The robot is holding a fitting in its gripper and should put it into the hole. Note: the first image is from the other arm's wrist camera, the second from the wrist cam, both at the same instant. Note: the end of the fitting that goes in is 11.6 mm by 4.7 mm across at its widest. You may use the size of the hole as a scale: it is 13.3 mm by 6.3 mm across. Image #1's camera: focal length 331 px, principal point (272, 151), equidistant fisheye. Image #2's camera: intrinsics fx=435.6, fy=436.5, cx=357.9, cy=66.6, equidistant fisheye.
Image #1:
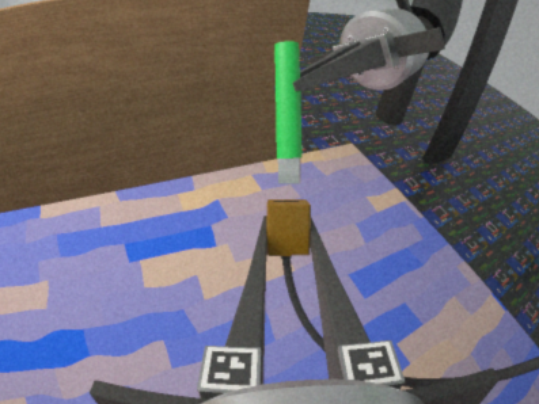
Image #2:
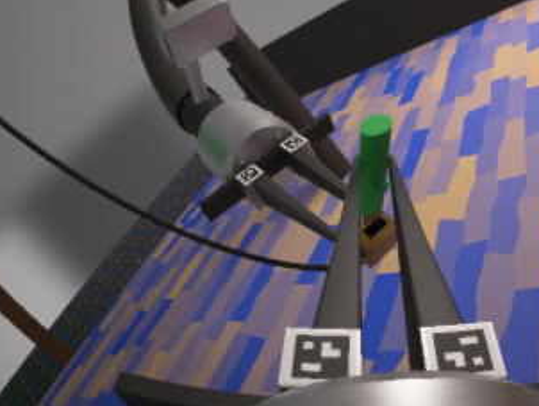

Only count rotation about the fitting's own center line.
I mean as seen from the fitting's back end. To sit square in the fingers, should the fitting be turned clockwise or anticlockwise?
Clockwise
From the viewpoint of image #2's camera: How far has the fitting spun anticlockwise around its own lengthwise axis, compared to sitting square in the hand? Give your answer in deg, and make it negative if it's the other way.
+31
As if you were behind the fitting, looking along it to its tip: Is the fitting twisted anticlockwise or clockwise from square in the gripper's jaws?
Anticlockwise
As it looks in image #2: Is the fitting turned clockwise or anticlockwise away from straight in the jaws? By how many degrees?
31° anticlockwise
